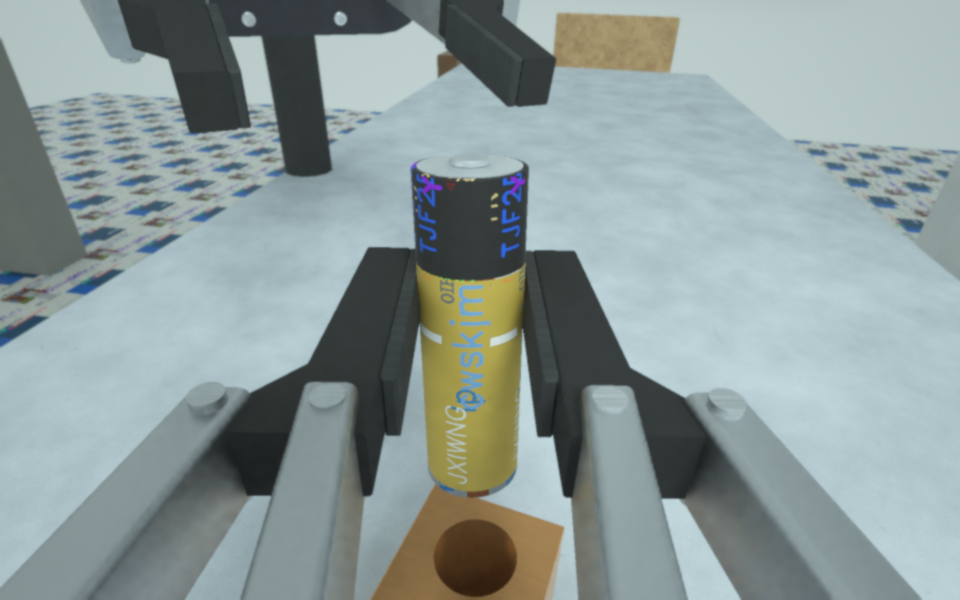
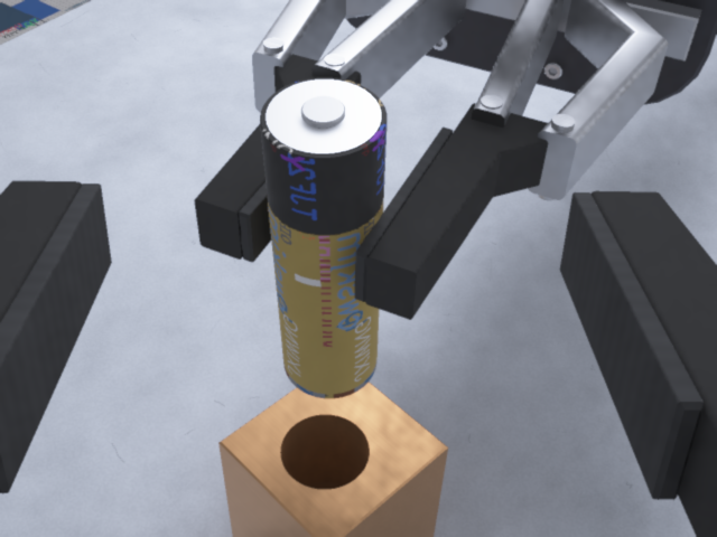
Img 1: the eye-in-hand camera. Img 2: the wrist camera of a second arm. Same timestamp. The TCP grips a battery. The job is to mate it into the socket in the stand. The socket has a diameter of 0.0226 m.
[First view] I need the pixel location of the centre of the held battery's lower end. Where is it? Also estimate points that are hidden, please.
[472, 464]
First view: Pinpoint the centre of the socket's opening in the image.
[475, 555]
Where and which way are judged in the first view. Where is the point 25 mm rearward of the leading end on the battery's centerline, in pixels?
[471, 375]
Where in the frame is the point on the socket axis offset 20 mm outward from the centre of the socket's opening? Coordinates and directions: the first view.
[476, 507]
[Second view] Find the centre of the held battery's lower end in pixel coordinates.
[330, 360]
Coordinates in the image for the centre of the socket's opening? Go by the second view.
[325, 450]
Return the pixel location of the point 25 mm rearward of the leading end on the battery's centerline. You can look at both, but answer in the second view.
[328, 289]
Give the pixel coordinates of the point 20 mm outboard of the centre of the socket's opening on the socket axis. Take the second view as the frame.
[324, 402]
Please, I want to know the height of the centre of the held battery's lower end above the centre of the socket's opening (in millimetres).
35.9
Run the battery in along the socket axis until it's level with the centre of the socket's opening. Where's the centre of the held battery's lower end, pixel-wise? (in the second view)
[330, 451]
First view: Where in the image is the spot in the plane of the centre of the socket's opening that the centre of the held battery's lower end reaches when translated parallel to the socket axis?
[470, 556]
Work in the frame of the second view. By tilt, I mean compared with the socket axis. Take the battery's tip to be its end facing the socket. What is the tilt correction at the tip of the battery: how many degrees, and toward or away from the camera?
5° toward the camera
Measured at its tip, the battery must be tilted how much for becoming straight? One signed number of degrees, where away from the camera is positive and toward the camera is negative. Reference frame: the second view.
-5°
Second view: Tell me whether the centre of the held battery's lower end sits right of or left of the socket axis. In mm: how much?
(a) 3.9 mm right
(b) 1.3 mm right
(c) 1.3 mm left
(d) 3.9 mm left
b
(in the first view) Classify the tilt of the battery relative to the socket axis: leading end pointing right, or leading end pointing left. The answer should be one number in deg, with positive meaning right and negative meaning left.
1
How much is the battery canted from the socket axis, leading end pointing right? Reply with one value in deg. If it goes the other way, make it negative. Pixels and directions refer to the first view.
1
